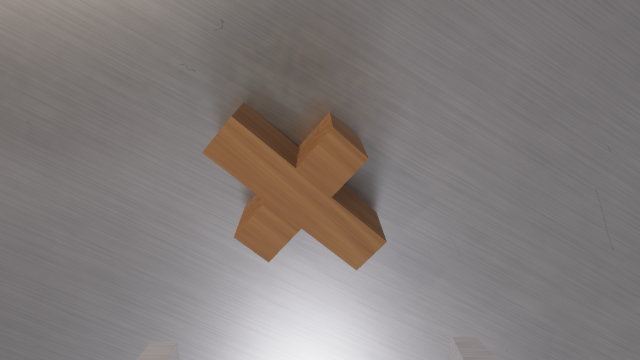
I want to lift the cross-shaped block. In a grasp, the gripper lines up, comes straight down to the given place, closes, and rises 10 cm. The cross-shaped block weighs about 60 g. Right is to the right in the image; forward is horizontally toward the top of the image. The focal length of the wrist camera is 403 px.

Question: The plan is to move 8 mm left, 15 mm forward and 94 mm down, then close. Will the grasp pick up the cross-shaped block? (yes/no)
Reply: yes

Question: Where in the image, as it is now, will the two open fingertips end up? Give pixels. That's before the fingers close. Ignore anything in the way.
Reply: [217, 187] and [378, 186]

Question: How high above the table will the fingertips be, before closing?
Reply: 14 mm

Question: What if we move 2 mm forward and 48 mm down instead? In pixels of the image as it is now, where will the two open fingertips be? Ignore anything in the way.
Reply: [214, 261] and [412, 258]

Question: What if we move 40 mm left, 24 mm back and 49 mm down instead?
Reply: [125, 311] and [314, 308]
